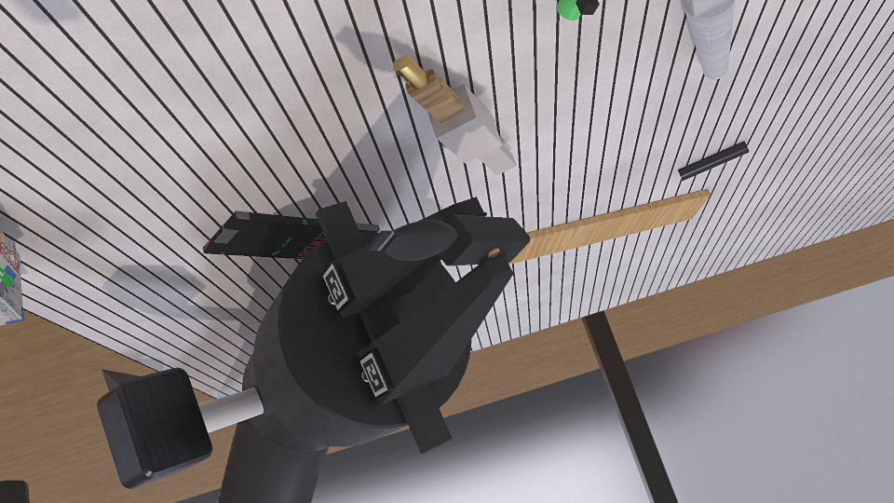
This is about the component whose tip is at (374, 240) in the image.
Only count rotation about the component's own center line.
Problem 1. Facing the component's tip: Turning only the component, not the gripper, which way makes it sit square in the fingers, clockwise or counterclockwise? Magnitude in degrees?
17 degrees clockwise
